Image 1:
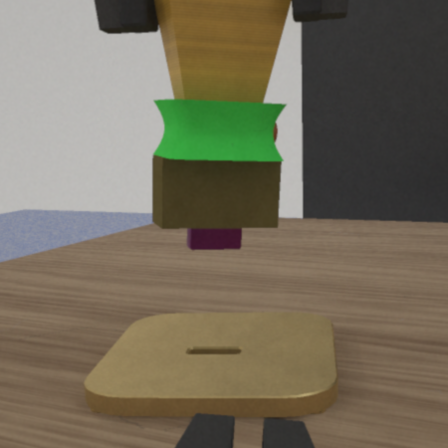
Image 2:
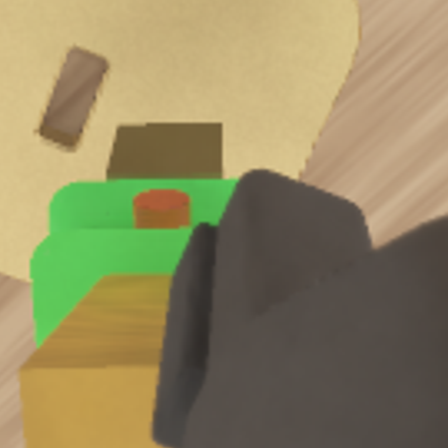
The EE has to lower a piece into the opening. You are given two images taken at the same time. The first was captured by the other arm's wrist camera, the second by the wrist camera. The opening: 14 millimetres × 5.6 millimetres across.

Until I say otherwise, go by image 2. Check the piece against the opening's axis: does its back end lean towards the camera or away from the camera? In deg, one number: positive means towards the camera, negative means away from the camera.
4
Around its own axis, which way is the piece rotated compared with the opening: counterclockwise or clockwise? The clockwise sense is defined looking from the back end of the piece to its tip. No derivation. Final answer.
Counterclockwise
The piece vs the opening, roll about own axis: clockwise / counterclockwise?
Counterclockwise
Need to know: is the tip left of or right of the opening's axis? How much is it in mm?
15.5 mm right
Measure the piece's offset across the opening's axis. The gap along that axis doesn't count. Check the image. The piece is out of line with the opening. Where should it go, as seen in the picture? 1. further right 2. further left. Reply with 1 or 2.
2
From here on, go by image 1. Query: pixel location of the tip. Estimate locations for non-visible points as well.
[214, 248]
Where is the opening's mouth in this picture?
[214, 350]
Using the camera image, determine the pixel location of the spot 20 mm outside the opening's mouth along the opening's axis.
[210, 276]
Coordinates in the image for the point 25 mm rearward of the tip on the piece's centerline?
[217, 136]
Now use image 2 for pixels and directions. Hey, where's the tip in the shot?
[175, 221]
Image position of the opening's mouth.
[72, 100]
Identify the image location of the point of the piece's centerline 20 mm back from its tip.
[168, 300]
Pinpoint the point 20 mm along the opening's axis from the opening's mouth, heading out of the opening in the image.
[51, 161]
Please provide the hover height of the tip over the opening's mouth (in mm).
30.1
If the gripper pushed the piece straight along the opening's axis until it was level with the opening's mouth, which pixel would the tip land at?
[186, 120]
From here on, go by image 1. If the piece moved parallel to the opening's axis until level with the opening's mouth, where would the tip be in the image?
[219, 369]
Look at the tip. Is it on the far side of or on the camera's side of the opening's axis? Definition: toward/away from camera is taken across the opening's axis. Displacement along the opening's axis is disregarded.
Camera's side
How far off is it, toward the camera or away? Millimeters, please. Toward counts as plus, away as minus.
+15.5 mm
